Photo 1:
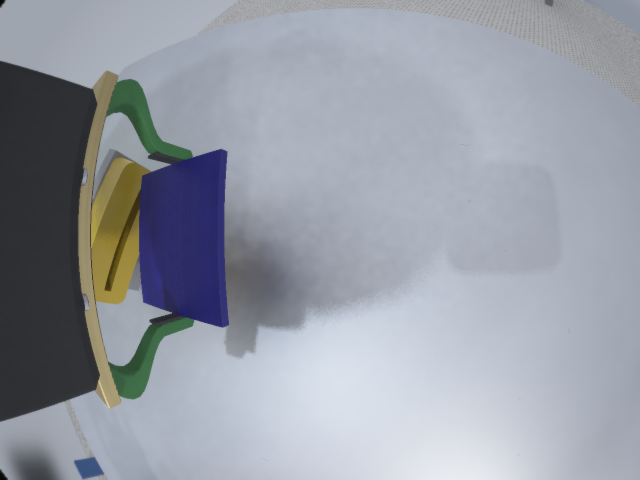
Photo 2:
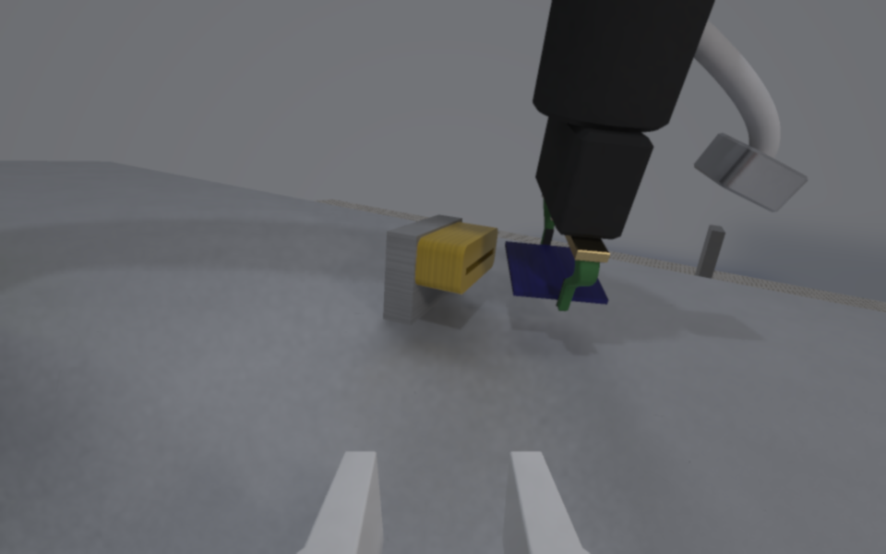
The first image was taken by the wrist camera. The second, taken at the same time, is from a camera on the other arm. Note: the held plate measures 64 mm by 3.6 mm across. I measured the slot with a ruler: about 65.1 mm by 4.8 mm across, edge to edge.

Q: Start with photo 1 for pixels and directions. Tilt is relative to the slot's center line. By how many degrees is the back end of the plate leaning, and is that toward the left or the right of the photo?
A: 16°, toward the right.
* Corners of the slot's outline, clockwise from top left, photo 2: (466, 268), (493, 247), (492, 253), (465, 275)
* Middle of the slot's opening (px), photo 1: (123, 239)
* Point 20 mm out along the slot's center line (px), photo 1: (134, 252)
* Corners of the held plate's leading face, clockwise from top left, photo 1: (141, 175), (147, 176), (148, 301), (143, 302)

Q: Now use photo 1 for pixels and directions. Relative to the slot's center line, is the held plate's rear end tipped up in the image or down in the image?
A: Up

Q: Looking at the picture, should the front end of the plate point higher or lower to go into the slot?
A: higher
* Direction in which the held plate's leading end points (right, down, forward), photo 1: [-0.95, 0.01, 0.32]
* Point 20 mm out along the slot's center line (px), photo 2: (509, 265)
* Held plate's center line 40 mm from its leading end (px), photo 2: (566, 271)
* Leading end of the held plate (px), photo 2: (508, 265)
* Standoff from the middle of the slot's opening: 18.0 mm

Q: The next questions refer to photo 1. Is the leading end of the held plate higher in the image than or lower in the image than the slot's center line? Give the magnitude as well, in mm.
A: Higher, 2.7 mm

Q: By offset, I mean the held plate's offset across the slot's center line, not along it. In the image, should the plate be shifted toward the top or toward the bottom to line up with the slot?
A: Toward the bottom
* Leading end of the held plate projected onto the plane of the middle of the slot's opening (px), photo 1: (131, 228)

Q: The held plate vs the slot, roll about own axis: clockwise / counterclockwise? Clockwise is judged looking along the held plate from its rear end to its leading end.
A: Counterclockwise

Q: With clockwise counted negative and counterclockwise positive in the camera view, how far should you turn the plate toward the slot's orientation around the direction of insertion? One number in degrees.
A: -16°
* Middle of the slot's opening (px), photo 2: (481, 260)
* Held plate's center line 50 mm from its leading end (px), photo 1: (204, 238)
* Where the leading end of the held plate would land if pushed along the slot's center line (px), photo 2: (483, 261)
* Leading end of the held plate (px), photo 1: (141, 239)
